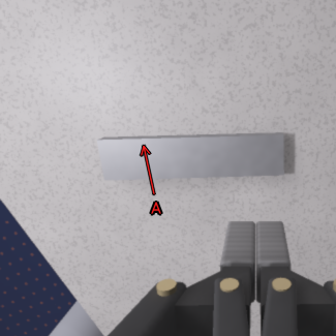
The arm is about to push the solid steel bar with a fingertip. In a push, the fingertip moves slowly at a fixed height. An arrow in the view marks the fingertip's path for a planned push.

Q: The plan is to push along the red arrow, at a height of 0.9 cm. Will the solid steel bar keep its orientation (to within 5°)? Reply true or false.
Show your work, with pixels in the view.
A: The push goes from (154, 194) to (143, 146).
In the view, it goes mostly up.
The center of mass is at (194, 156).
The push's line passes left of the center of mass.
Pushing up, left of the center of mass, turns it clockwise.
Answer: false
